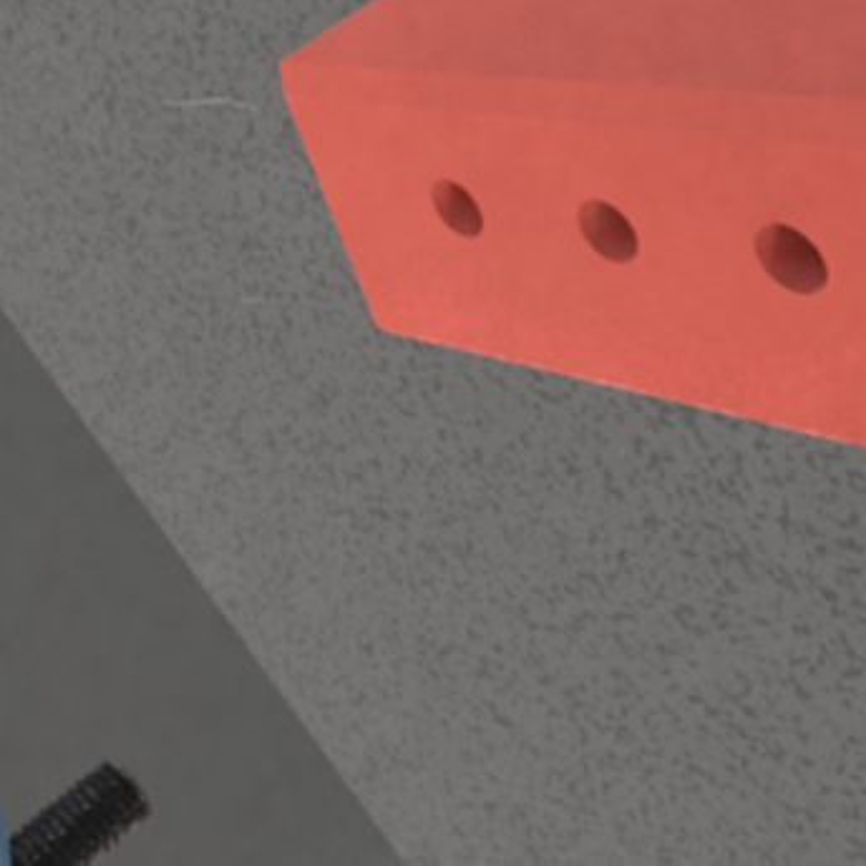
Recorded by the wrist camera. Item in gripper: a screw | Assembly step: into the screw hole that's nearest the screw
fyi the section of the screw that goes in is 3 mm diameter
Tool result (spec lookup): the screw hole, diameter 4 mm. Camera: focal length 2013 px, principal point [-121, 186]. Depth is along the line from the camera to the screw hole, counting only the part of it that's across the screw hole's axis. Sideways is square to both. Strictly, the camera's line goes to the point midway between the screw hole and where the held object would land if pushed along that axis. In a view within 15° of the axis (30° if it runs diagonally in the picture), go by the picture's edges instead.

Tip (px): [128, 786]
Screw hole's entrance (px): [790, 259]
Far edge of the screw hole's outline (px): [769, 275]
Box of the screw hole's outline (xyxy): [754, 223, 827, 295]
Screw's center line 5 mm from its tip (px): [36, 860]
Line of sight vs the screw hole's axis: 52°
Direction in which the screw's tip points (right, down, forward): [0.79, -0.50, 0.35]
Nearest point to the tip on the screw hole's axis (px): [137, 768]
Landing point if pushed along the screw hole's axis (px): [767, 286]

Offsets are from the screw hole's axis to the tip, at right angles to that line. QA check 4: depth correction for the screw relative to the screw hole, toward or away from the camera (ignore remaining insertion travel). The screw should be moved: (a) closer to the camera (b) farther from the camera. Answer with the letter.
a
